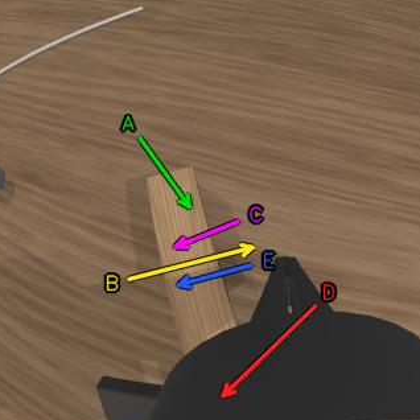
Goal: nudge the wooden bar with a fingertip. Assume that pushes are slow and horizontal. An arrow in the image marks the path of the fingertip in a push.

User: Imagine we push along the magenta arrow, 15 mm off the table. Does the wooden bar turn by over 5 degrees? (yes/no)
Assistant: yes

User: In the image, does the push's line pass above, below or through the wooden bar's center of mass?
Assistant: Above it

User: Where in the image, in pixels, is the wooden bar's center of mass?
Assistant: (194, 274)

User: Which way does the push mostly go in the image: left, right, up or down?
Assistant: left
